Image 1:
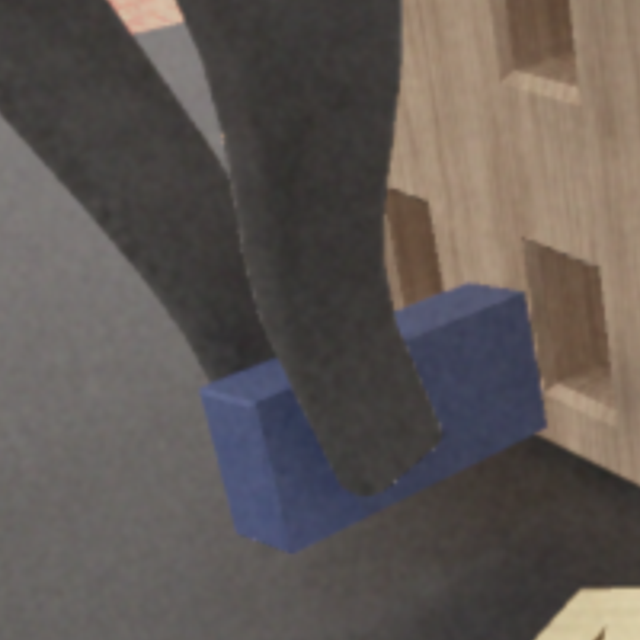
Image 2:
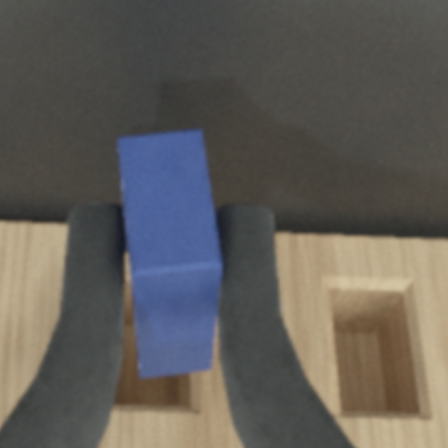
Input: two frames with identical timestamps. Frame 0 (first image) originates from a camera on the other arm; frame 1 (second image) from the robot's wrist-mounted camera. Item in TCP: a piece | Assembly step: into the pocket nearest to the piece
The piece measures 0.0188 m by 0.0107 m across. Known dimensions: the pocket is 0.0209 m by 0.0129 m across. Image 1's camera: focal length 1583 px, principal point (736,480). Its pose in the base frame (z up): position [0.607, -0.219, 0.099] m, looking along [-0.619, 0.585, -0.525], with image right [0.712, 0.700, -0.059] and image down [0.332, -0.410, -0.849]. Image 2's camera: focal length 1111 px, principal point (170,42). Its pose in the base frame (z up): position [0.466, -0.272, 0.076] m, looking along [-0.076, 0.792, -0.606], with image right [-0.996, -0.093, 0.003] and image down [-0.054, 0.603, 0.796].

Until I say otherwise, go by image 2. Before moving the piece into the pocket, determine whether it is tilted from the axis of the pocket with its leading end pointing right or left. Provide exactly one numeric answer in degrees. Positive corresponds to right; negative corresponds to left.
4

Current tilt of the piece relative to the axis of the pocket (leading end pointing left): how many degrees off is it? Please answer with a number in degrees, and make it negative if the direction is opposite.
-4

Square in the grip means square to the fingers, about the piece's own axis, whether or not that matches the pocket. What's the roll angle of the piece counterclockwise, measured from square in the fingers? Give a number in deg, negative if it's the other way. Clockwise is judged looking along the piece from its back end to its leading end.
7

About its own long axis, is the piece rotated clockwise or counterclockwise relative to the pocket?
Counterclockwise

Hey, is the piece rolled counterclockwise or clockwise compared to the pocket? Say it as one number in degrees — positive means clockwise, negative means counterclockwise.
-7

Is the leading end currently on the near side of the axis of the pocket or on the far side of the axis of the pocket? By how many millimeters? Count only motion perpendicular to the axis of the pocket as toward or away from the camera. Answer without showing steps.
Far side, 1 mm

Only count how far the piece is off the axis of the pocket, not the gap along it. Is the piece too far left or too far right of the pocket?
right

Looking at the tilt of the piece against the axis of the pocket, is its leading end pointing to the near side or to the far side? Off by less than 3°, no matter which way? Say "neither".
Far side
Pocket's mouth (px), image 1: (570,332)
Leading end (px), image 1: (511,353)
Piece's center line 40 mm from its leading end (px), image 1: (257,466)
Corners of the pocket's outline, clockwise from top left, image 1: (529,249), (593,273), (609,415), (548,387)
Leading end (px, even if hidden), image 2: (168,314)
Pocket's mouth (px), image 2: (150,337)
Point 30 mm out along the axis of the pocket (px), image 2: (167,252)
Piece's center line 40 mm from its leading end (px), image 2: (168,204)
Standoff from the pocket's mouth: 8 mm
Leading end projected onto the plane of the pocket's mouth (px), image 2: (163,336)
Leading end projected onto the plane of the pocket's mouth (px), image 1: (560,330)
